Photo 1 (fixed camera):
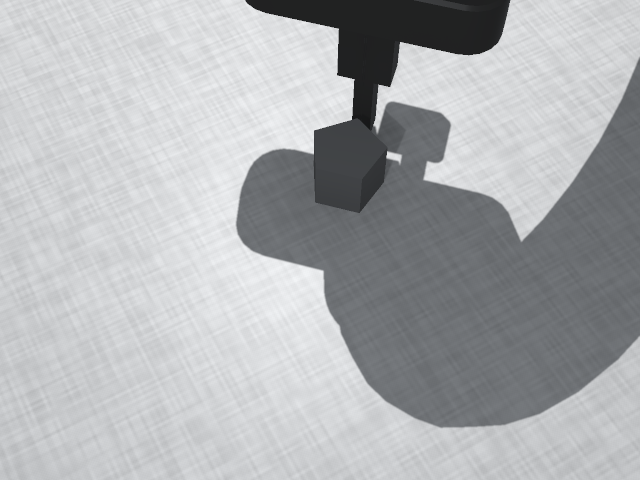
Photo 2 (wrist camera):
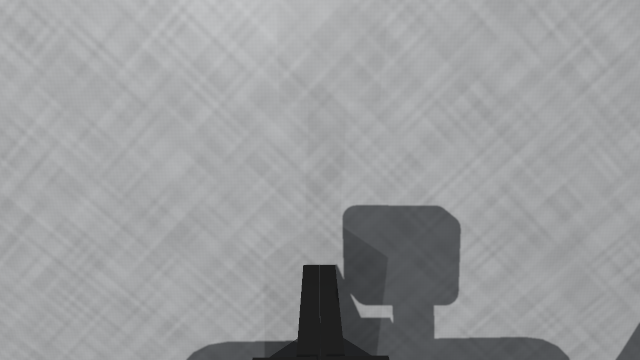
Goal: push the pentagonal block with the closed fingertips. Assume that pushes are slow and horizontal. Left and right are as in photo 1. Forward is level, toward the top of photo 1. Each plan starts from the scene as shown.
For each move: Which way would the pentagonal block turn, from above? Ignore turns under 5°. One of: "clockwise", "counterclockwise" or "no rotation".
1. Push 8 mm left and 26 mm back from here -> no rotation
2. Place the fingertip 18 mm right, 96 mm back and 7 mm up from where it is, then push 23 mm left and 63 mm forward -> counterclockwise
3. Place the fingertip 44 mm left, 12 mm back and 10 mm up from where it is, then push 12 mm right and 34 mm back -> counterclockwise
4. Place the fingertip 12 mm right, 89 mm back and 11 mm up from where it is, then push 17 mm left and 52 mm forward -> counterclockwise
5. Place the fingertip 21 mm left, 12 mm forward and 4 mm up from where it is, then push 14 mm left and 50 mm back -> counterclockwise
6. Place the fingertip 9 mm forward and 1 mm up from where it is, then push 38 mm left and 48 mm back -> counterclockwise
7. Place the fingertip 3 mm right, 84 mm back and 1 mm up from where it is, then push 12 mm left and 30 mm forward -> no rotation
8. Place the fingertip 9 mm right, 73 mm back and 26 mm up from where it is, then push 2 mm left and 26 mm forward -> counterclockwise
